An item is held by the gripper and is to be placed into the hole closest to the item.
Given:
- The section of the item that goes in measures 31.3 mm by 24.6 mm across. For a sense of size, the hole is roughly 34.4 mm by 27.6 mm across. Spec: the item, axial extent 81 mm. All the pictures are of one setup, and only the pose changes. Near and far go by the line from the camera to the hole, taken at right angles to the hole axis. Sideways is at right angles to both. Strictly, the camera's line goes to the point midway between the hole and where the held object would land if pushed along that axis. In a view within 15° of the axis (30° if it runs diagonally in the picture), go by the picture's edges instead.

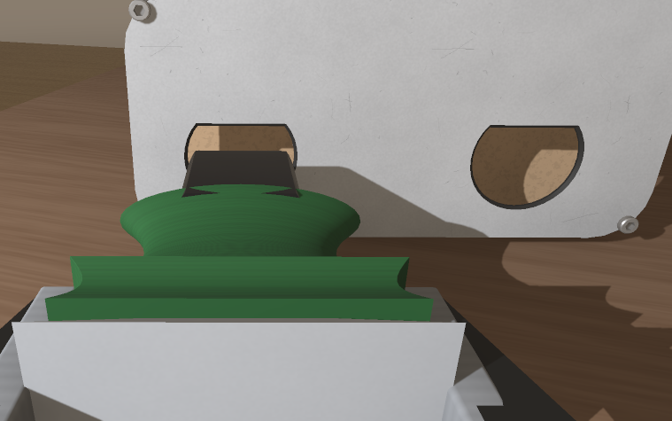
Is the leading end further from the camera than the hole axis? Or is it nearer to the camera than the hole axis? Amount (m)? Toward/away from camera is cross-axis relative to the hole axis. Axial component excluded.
0.0000 m
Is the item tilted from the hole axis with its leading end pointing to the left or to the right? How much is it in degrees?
0°
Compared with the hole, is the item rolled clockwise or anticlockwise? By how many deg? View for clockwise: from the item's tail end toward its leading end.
0°
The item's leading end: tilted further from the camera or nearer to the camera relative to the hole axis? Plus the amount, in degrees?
0°
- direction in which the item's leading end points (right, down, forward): [-0.01, -0.36, 0.93]

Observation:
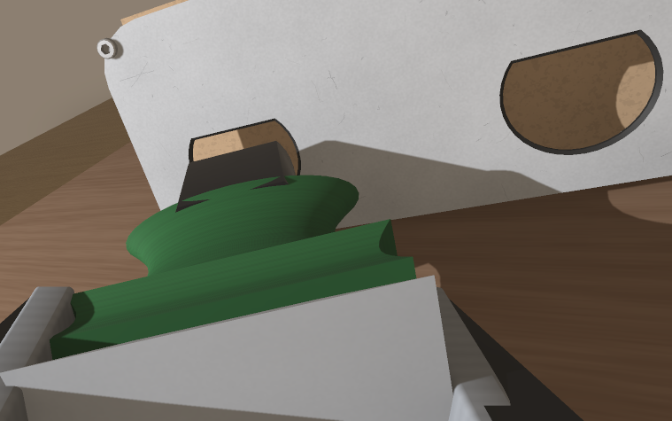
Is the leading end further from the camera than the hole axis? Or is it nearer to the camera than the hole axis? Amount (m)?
nearer, 0.0017 m
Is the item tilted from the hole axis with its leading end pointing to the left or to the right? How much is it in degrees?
left, 11°
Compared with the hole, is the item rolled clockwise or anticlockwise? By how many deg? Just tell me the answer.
clockwise, 3°
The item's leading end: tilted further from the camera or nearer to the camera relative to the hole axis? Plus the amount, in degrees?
further, 9°
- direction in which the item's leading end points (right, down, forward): [-0.01, -0.36, 0.93]
